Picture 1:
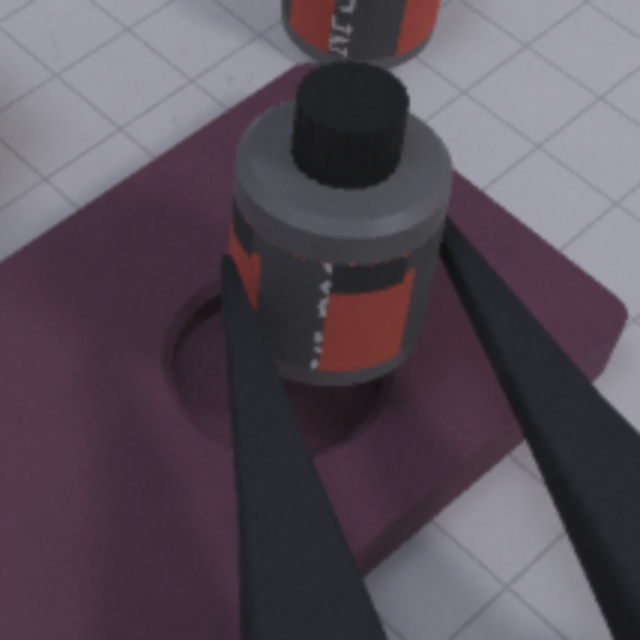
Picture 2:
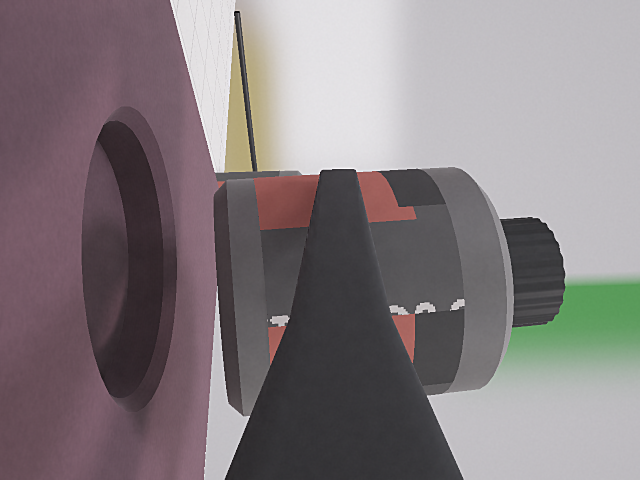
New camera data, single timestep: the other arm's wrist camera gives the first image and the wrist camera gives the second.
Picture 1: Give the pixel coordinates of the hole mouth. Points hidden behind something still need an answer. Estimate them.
[277, 360]
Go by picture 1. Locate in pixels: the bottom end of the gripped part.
[322, 319]
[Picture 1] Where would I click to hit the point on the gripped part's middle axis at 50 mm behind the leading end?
[352, 105]
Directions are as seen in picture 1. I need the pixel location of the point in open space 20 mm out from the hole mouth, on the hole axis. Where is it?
[287, 298]
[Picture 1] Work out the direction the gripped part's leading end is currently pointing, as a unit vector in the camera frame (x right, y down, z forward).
[-0.01, 0.65, 0.76]
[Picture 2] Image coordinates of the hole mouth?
[141, 257]
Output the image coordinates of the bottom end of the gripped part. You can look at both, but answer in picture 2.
[222, 297]
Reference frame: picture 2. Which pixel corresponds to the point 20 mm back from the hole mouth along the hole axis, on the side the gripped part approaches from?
[276, 253]
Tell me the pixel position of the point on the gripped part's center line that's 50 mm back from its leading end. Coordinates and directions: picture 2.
[524, 271]
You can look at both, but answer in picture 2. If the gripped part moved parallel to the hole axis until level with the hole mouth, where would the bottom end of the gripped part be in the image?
[150, 299]
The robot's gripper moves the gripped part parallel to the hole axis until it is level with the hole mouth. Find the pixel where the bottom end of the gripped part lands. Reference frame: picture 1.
[316, 353]
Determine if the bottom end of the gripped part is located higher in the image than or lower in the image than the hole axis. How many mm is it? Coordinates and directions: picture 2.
Lower, 6 mm
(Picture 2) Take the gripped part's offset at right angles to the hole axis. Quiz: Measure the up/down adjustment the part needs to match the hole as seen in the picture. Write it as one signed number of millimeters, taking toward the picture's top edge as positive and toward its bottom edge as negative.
+6 mm
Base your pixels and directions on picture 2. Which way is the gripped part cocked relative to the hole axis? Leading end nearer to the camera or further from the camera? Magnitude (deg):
Nearer, 7°
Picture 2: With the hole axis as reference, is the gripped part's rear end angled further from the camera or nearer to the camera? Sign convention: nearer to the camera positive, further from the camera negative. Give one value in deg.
-7
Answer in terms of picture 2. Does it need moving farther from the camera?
No.
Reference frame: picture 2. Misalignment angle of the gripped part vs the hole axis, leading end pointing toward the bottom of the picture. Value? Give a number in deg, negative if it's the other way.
3
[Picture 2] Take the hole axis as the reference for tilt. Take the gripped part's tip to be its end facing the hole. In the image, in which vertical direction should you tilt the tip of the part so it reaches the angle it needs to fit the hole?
Up
